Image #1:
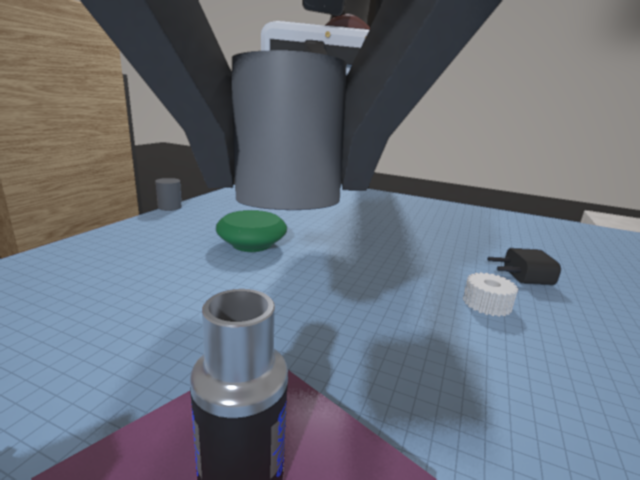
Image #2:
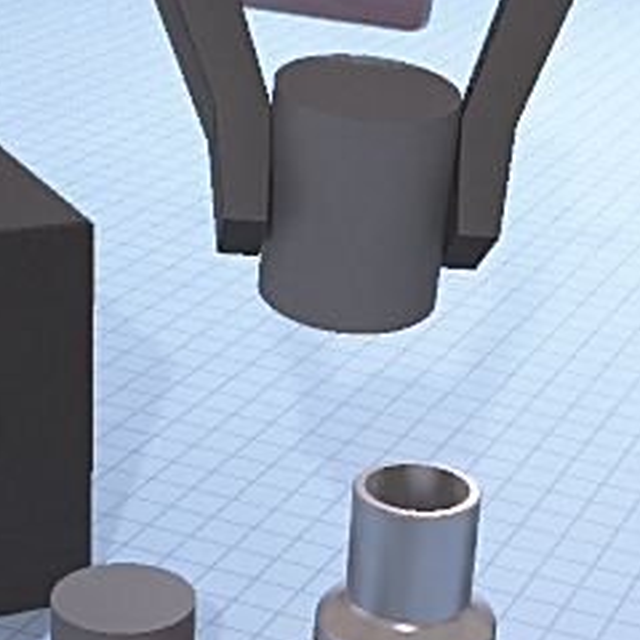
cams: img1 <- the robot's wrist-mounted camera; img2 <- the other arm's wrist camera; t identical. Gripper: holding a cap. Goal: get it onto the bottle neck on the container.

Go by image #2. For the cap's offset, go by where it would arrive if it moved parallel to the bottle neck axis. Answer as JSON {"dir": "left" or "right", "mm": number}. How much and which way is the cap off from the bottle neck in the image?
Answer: {"dir": "left", "mm": 12}
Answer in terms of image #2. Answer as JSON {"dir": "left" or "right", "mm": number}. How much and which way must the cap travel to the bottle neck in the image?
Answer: {"dir": "right", "mm": 12}
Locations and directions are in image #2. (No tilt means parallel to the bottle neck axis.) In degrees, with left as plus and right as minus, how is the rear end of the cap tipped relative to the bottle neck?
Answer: -2.0°
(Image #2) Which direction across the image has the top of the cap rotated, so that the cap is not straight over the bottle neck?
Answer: Right
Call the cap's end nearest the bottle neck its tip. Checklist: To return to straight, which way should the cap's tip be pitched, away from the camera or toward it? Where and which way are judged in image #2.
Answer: The tip should be pitched 5.1° toward the camera.
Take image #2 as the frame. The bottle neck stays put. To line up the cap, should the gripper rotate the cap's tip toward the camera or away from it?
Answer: Rotate the tip 5.1° toward the camera.
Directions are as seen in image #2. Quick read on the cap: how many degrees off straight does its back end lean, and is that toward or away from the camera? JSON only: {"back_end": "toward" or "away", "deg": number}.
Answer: {"back_end": "toward", "deg": 5.1}
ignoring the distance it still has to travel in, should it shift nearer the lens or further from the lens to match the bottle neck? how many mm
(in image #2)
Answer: further from the lens, 1 mm
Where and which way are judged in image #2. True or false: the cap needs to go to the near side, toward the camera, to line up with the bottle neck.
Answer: False
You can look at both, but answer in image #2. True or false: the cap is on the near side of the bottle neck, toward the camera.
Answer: True
